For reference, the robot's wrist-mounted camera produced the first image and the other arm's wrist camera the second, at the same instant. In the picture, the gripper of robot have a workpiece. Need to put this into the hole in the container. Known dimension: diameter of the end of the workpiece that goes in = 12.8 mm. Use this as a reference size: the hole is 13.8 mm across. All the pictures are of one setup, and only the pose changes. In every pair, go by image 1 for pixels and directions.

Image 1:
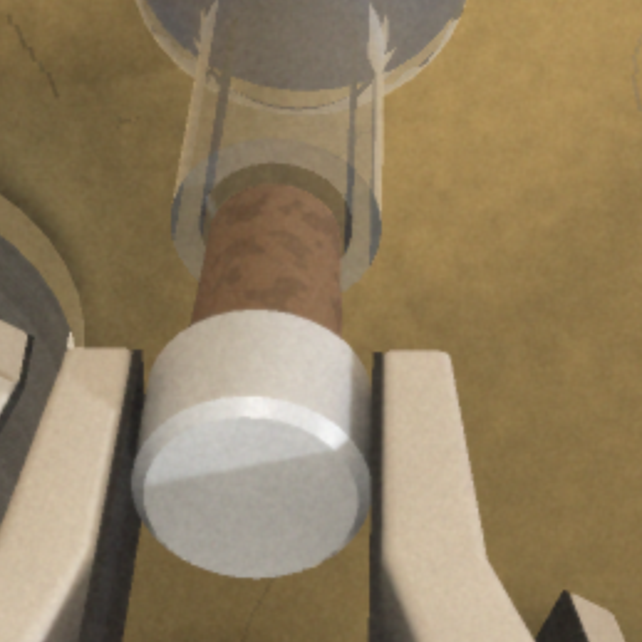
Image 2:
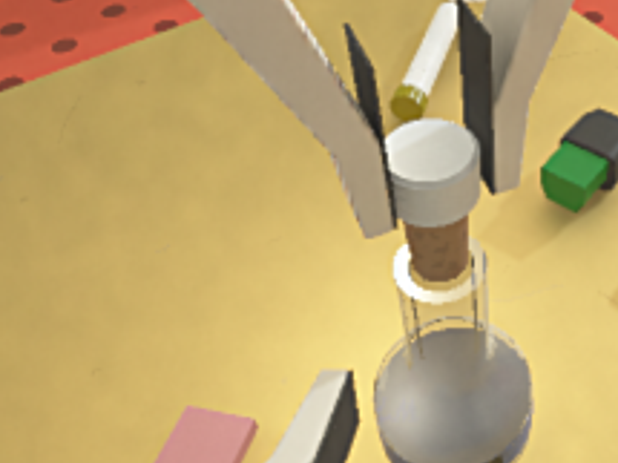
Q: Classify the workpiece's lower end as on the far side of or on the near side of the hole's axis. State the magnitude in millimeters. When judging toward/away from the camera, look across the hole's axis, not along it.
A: 0 mm

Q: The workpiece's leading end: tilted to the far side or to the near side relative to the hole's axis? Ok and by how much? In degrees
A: 0°

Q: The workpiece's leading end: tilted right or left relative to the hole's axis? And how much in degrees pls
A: 0°

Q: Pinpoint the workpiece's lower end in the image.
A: [274, 238]

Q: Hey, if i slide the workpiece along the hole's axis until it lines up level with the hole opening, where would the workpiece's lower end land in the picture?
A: [275, 226]

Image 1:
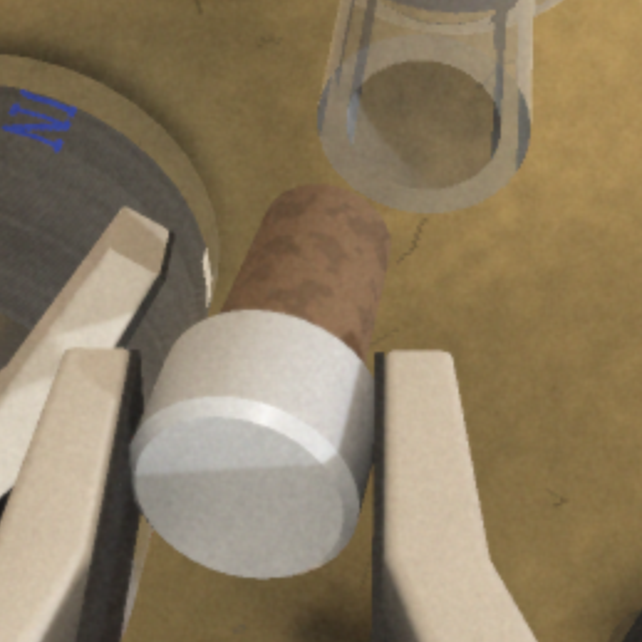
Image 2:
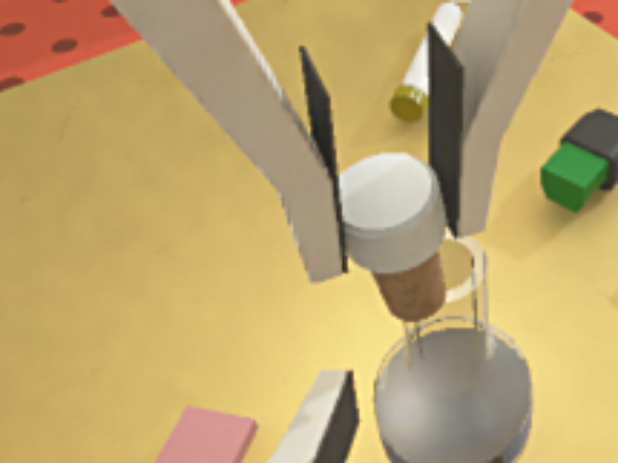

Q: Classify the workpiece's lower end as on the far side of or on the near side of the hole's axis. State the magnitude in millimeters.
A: far side, 10 mm

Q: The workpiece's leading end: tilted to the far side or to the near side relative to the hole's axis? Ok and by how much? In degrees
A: near side, 1°

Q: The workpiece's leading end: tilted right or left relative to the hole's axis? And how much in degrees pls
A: right, 6°

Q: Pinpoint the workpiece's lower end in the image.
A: [326, 238]

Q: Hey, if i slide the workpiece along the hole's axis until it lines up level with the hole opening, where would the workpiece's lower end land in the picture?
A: [333, 201]

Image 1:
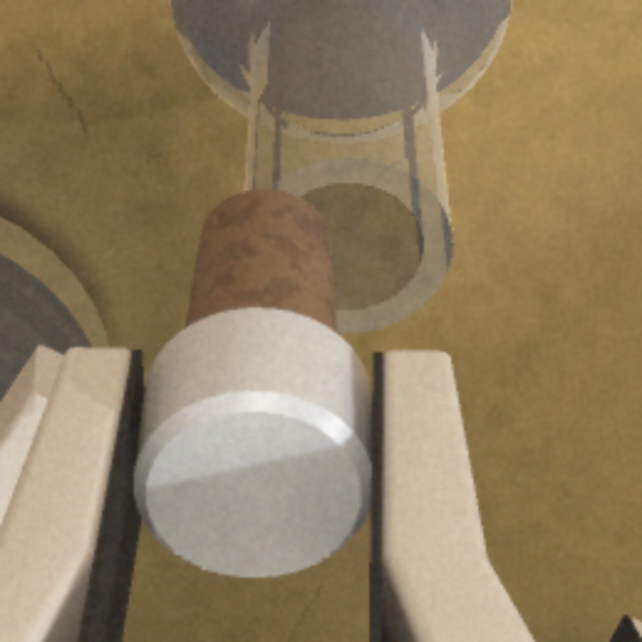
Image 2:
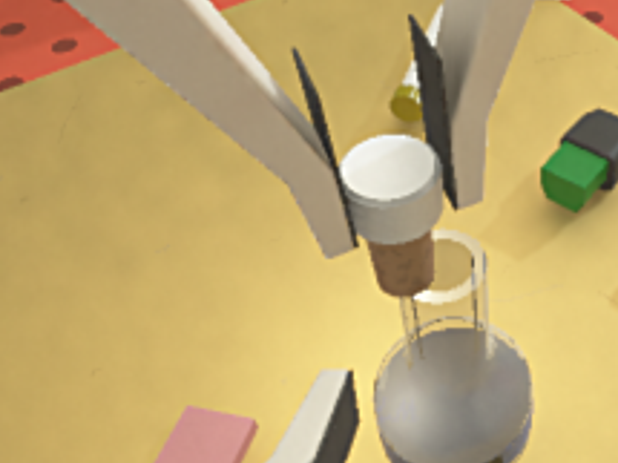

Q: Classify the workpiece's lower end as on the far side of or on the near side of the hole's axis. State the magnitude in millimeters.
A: 0 mm

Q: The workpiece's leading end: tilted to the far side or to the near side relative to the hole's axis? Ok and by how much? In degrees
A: 0°

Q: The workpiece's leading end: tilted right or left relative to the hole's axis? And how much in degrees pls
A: 0°

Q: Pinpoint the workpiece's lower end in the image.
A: [265, 243]

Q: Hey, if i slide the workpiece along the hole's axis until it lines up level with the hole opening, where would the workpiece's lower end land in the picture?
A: [265, 242]
